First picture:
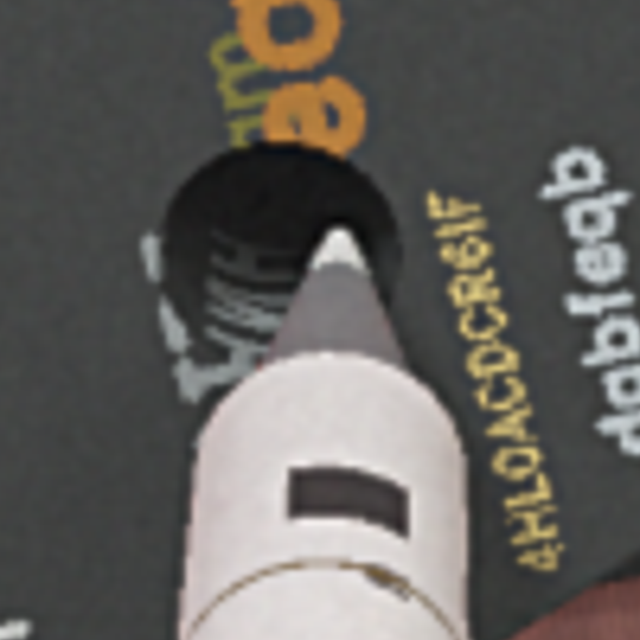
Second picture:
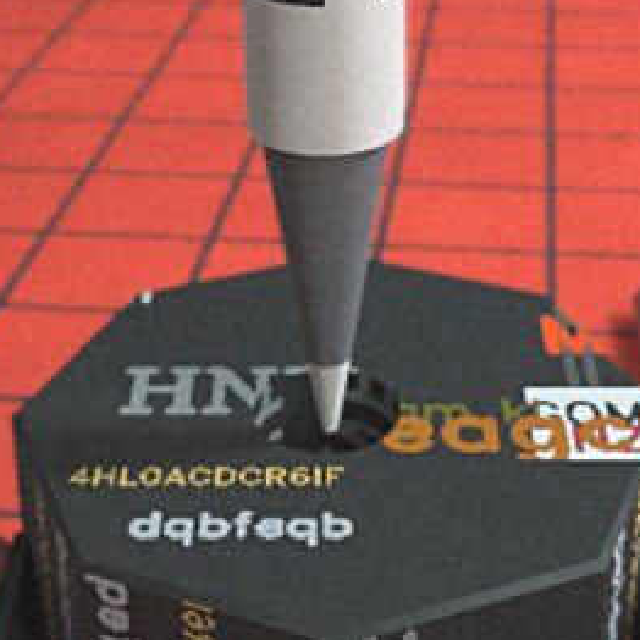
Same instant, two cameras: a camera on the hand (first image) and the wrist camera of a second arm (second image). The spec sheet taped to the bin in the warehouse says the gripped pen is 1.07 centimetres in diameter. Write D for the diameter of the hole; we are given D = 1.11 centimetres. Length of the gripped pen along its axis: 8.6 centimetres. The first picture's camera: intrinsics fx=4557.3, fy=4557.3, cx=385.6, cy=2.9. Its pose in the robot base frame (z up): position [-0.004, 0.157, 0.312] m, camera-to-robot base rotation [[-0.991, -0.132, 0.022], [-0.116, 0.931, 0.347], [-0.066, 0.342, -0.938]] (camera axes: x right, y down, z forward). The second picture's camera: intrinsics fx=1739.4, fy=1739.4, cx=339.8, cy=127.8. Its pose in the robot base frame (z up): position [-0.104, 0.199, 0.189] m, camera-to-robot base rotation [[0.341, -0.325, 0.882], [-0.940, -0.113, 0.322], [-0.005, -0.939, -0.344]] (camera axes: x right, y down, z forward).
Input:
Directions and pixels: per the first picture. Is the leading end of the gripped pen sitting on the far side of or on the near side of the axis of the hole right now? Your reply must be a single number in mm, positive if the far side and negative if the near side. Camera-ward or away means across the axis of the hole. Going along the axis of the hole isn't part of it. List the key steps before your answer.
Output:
The first picture: leading end at (339, 240), hole at (278, 255)
The second picture: leading end at (329, 428), hole at (327, 410)
Let g be the gap along the axis, d the offset away from the first picture's camera, and s the offset to the right in the first picture
s ≈ 2.7 mm
In the first picture it looks -0.7 mm out along the axis: 0.37 g + 0.93 d - 0.02 s = -0.7
In the second picture it looks -1.3 mm out along the axis: 0.83 g + 0.13 d - 0.55 s = -1.3
Solving: g = 0.4 mm, d = -0.8 mm
Answer: -0.8
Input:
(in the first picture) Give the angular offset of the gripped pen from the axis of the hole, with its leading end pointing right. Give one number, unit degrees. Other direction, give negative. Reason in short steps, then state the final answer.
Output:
Leading end at (339, 240)
30 mm back along its center line: (328, 536)
If it were straight, that would be at (345, 525)
The difference has a component of 17.8 px left
At about 25.8 px/mm, that's 17.8 / 25.8 = 0.7 mm
Its rear end leans asin(0.7 / 30) = 1° that way, so its leading end points right
Answer: 1
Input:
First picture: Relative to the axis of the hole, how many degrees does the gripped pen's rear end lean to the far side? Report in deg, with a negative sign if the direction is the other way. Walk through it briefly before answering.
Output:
Leading end at (339, 240)
30 mm back along its center line: (328, 536)
If it were straight, that would be at (345, 525)
The difference has a component of 11.1 px to the far side
At about 23.5 px/mm, that's 11.1 / 23.5 = 0.5 mm
Its rear end leans asin(0.5 / 30) = 1° that way, so its leading end points to the near side
Answer: 1
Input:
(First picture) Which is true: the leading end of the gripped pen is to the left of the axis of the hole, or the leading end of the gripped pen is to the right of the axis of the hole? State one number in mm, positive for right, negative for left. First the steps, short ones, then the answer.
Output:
Leading end at (339, 240), hole at (278, 255)
Gap along the axis ≈ 0.4 mm
Pushed straight in, it lands at (339, 237)
Its miss has a component of 60.5 px right
Scale that way ≈ 22.18 px/mm
Offset = 60.5 / 22.18 = 2.7 mm
Answer: 2.7
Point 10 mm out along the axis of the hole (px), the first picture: (277, 341)
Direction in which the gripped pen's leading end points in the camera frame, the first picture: [0.00, -0.33, 0.94]
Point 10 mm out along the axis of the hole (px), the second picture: (326, 295)
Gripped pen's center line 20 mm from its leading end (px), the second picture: (325, 183)
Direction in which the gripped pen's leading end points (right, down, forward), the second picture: [0.01, 0.92, 0.40]
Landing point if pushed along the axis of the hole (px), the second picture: (329, 432)
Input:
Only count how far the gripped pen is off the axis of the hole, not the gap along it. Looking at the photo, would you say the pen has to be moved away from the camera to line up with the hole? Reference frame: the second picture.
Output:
Yes
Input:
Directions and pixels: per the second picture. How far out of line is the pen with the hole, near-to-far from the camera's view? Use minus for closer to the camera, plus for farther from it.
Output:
-2.8 mm
